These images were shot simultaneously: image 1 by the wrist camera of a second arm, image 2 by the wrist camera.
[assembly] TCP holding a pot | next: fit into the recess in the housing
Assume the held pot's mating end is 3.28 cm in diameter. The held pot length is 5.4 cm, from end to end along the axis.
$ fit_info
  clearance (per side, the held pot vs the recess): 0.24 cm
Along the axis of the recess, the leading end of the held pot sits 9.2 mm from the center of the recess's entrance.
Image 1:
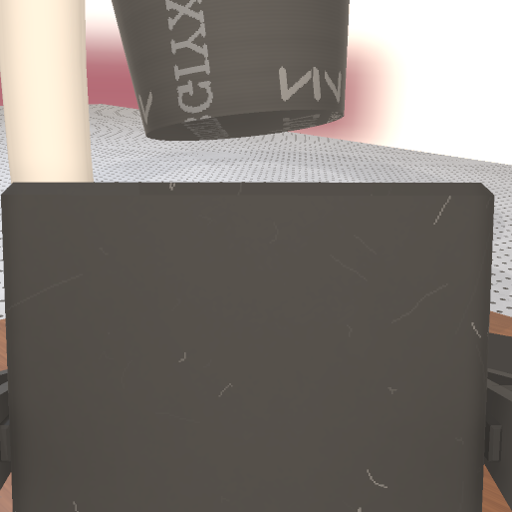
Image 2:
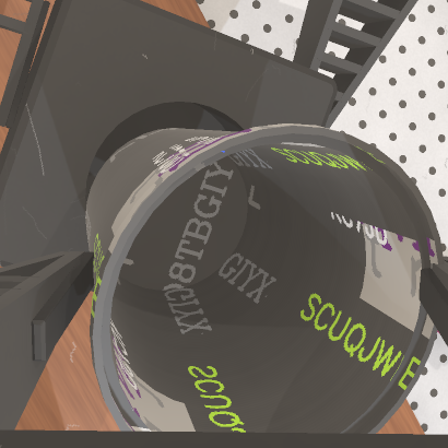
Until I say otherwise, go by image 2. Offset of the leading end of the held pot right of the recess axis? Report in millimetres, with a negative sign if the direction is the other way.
-3
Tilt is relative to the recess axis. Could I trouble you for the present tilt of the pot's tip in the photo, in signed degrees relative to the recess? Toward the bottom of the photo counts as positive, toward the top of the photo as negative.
-4°
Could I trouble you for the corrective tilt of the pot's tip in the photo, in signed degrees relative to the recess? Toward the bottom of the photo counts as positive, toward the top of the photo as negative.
+4°
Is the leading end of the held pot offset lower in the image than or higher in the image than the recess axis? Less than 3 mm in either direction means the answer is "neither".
neither
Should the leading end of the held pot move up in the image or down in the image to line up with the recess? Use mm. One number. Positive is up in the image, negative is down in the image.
2
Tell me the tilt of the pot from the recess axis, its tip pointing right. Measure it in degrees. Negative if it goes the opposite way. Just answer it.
-5
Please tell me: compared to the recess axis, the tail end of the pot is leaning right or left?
right
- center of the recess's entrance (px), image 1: [228, 182]
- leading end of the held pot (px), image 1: [245, 126]
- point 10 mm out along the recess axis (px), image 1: [228, 120]
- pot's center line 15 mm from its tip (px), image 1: [235, 34]
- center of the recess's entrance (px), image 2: [179, 193]
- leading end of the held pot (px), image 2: [171, 212]
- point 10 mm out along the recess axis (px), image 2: [189, 202]
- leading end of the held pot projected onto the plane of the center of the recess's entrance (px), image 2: [162, 203]
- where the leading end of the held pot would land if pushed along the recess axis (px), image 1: [245, 182]
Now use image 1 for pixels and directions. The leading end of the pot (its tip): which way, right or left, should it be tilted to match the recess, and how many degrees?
Left, 6°
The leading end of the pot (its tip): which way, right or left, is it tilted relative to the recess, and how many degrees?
Right, 6°
